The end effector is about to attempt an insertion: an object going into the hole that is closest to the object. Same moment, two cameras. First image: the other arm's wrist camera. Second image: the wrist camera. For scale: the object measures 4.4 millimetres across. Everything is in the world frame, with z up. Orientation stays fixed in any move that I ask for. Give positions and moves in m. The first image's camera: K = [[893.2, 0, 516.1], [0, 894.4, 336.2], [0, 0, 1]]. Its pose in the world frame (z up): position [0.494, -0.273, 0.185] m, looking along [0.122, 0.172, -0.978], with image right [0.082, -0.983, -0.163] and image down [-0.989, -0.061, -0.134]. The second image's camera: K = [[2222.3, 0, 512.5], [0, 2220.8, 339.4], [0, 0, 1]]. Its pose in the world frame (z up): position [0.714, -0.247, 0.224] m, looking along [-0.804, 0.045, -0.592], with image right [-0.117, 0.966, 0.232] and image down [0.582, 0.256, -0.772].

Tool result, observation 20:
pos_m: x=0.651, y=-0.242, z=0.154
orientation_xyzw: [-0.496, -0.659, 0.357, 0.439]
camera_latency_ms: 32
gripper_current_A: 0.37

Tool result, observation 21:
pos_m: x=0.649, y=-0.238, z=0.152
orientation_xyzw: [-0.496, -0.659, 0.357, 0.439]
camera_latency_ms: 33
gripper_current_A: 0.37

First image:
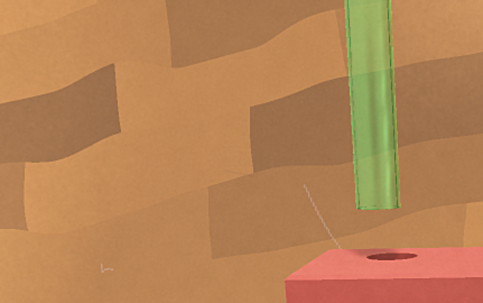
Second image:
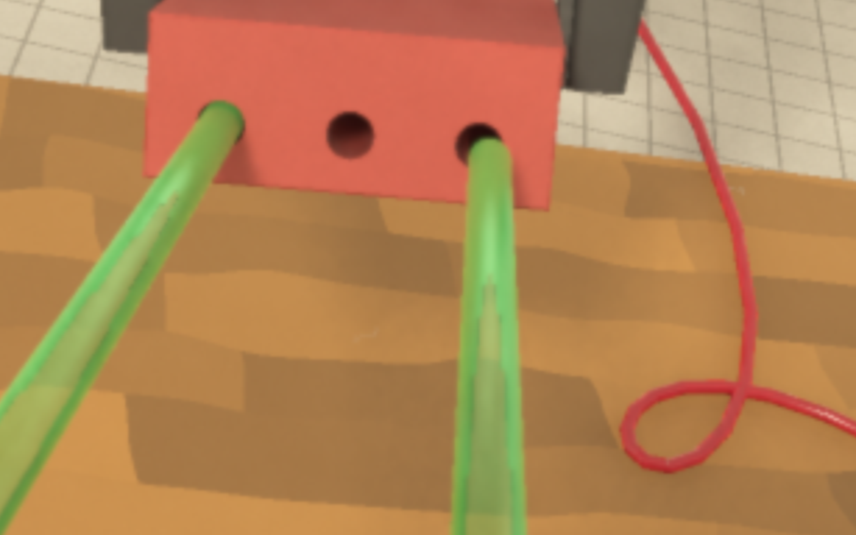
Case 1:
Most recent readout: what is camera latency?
33 ms
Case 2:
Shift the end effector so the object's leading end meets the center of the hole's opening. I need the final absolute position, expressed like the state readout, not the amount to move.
x=0.644, y=-0.239, z=0.150
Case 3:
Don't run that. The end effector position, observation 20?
x=0.651, y=-0.242, z=0.154
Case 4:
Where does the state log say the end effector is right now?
x=0.649, y=-0.238, z=0.152
